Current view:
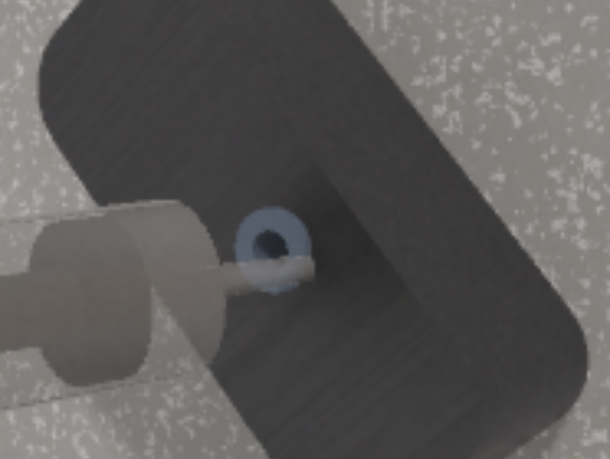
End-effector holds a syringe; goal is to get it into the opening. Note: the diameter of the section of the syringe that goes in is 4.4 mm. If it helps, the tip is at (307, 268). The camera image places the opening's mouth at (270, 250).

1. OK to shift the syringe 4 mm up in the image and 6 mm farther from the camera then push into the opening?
Not yet. Tilt the syringe's back end 6° down in the image and 19° closer to the camera, pivoting on its tip. Then make that move, and guide it straight in.

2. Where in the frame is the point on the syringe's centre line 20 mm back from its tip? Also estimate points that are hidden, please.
(182, 286)

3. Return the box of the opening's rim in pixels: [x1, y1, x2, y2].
[252, 230, 287, 271]

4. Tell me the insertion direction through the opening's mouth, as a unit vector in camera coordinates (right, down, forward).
[0.62, -0.14, 0.77]

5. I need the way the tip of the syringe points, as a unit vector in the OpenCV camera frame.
[0.85, -0.11, 0.51]

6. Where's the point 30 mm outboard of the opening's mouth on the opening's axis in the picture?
(134, 286)

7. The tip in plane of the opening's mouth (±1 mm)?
Yes

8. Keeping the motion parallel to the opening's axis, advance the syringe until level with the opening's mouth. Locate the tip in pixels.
(310, 267)
